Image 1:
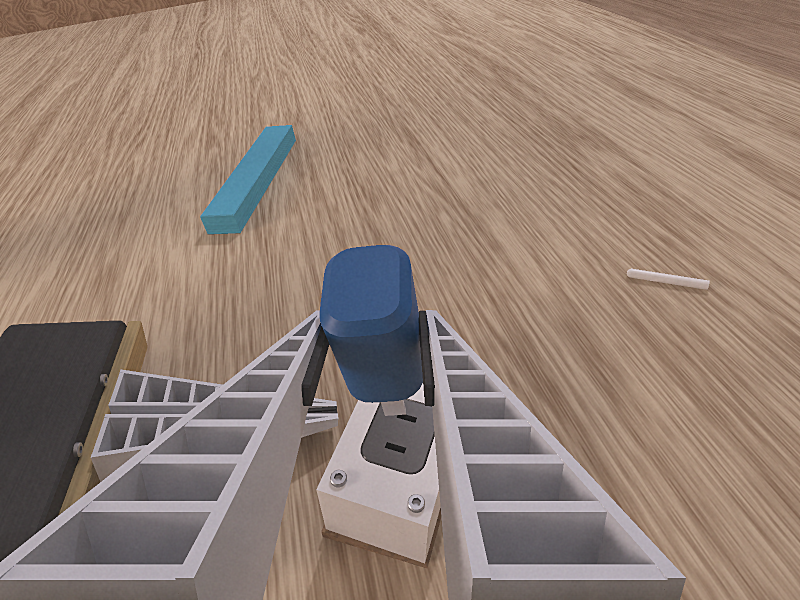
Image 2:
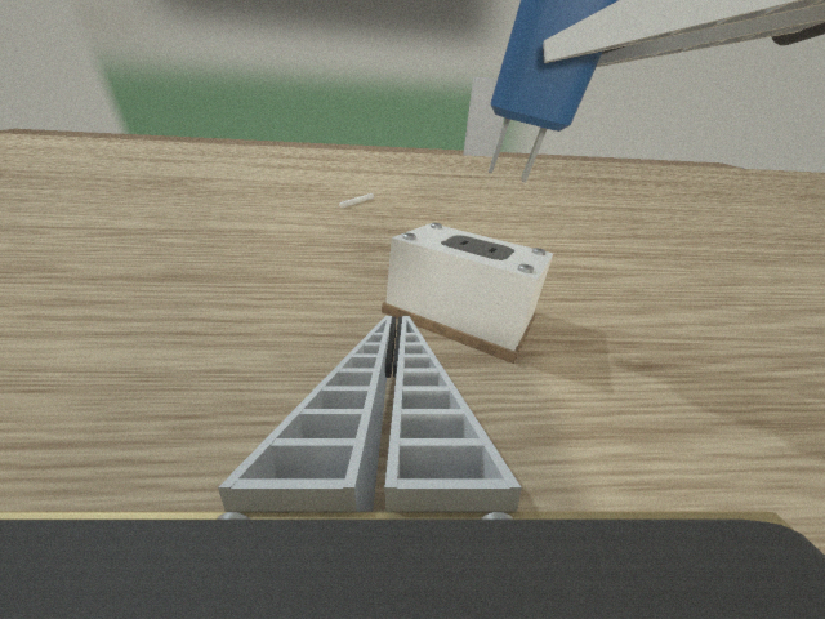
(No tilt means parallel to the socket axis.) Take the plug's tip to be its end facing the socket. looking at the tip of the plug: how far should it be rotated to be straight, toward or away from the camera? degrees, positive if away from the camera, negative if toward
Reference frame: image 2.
-7°
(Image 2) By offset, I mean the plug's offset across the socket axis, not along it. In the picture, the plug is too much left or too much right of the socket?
Too much right
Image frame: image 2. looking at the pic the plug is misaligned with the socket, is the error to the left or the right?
to the right
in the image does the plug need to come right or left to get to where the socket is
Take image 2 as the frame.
left
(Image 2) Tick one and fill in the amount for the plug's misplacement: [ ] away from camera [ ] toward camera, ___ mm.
Toward camera, 1.5 mm
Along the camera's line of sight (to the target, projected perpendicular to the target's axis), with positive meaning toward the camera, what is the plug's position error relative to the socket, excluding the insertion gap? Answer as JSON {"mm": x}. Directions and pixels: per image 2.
{"mm": 1.5}
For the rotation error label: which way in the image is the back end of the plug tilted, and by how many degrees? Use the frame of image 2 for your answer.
Right, 7°
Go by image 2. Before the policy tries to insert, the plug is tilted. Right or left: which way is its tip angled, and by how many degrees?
Left, 7 degrees
